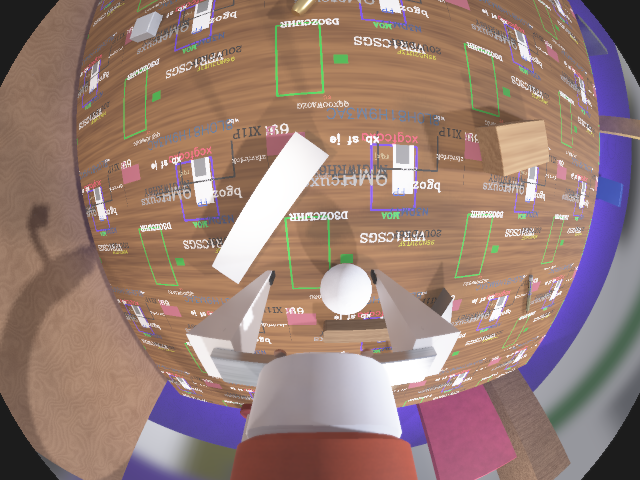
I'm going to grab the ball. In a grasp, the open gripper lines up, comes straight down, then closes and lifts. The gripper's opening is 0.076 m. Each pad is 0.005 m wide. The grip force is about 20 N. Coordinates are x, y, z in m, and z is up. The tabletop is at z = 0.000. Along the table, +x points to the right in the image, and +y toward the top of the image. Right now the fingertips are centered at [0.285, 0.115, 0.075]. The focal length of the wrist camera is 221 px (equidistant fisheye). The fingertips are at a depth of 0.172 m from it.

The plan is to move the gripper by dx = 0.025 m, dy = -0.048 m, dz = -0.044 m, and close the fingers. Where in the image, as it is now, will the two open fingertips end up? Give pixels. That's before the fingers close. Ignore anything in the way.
[310, 290] and [380, 289]

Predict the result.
It's held firmly, and lifts cleanly.

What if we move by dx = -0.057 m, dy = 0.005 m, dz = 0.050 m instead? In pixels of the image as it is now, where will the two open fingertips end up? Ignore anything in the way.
[181, 298] and [290, 306]

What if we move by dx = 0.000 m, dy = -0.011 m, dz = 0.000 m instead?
[276, 284] and [368, 283]

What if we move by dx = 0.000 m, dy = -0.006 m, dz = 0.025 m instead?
[269, 298] and [376, 297]
